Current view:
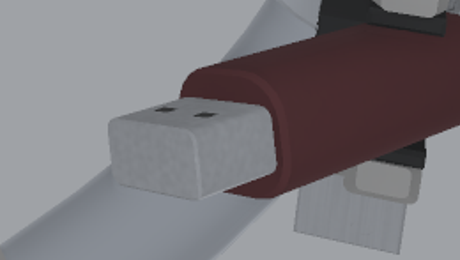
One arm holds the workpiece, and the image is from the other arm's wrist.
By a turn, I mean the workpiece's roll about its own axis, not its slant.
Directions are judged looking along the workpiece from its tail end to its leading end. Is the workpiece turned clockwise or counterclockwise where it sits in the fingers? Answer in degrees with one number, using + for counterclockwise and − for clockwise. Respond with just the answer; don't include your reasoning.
-17
